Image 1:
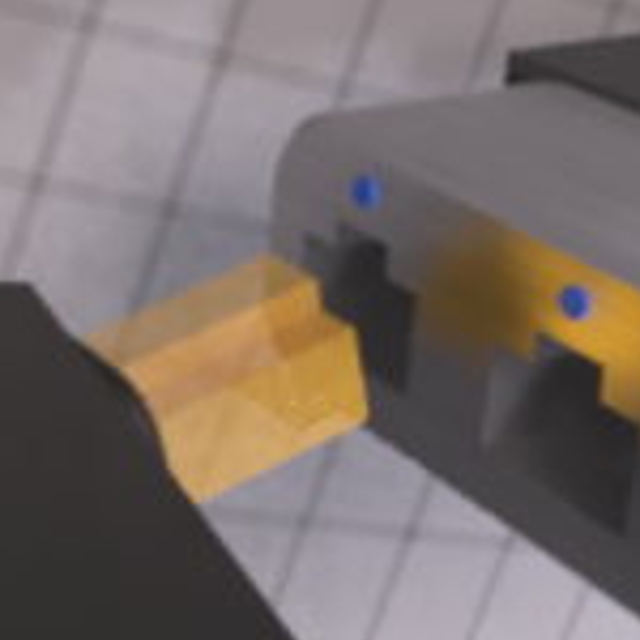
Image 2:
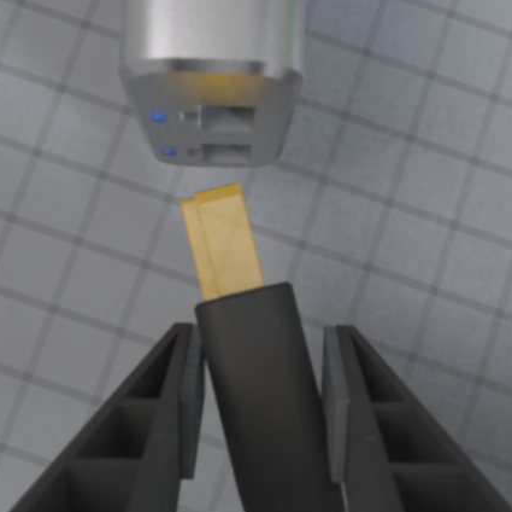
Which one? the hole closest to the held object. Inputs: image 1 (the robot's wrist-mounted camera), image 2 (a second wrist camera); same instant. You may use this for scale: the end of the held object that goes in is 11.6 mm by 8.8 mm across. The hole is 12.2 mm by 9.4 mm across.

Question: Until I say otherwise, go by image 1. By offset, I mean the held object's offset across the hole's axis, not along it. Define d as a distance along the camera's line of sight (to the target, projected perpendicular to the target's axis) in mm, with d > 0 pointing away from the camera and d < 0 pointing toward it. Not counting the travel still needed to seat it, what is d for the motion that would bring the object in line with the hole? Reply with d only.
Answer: 4
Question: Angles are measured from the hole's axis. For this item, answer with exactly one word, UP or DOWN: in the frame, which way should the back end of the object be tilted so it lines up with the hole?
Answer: UP
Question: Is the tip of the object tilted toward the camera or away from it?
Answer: toward
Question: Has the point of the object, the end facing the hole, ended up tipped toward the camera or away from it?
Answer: Toward the camera
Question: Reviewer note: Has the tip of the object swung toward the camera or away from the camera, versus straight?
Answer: The tip has swung 8° toward the camera.
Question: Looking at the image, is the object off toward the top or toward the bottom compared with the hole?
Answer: It's off toward the bottom of the image.
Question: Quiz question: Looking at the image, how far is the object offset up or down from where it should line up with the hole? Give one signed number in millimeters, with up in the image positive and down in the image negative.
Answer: -1 mm
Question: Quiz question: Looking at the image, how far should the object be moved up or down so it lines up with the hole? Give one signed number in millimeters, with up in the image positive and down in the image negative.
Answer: +1 mm
